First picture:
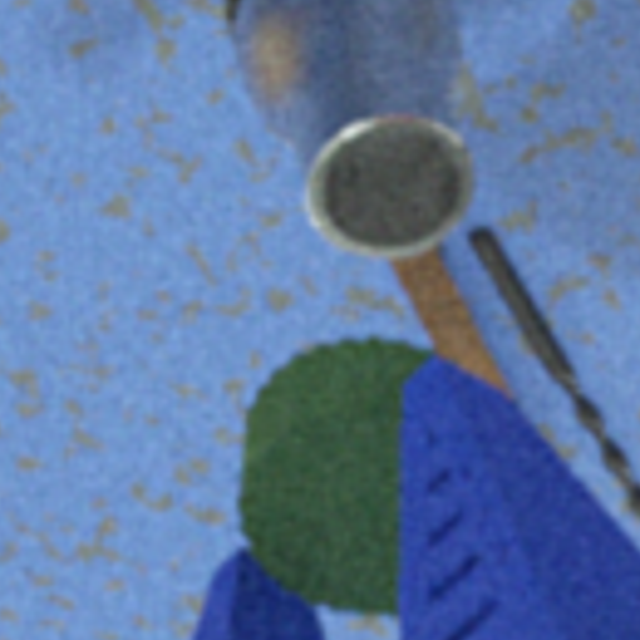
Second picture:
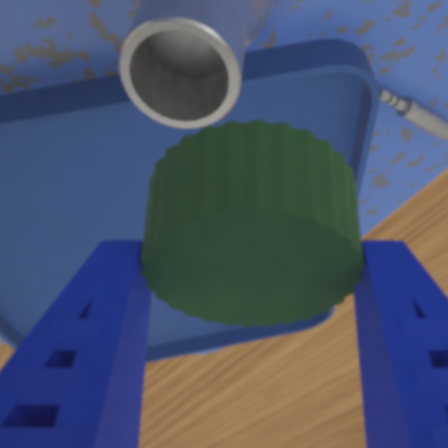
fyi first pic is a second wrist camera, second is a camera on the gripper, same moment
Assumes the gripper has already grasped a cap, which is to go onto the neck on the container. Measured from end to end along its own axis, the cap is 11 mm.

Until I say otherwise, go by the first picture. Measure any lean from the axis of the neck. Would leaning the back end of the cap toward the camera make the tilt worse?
Yes
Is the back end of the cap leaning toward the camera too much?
Yes
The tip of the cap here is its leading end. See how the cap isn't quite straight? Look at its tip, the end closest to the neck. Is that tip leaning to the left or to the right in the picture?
Right
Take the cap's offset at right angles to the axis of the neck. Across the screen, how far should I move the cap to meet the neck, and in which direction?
8 mm to the right
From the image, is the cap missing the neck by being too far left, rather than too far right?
Yes
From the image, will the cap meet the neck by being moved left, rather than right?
No
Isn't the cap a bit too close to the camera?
No
